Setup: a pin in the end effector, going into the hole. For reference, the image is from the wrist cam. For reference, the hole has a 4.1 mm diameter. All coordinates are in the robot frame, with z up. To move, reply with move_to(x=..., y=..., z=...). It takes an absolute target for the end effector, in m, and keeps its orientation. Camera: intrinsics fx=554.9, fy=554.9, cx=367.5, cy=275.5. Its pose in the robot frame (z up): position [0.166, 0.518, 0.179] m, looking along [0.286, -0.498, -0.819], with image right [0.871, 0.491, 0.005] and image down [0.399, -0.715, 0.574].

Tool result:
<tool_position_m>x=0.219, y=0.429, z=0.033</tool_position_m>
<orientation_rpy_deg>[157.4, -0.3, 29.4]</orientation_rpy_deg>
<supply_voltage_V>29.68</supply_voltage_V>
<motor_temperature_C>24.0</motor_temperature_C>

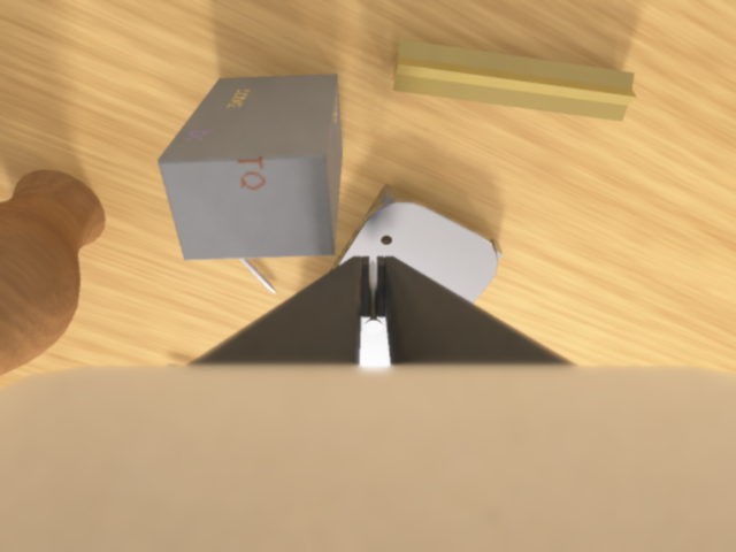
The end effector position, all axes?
x=0.219, y=0.429, z=0.033

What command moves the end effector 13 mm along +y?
move_to(x=0.219, y=0.442, z=0.033)

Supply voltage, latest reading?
29.68 V
